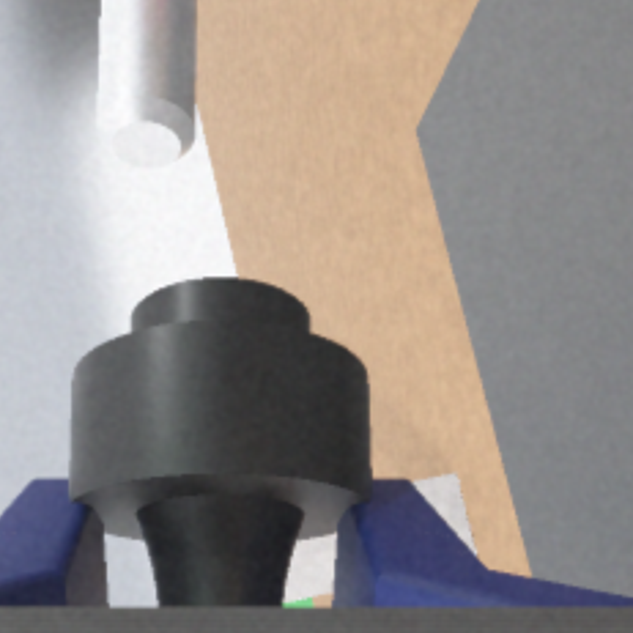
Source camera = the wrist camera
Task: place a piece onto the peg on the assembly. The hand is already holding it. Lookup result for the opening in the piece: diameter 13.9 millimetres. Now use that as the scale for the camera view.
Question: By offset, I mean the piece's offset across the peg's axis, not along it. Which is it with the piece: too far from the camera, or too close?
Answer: Too close to the camera, 6 mm.

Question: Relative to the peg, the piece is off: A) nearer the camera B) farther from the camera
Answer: A

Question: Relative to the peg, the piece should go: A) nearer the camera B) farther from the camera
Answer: B

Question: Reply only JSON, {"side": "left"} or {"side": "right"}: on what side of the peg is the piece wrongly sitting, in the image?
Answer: {"side": "right"}
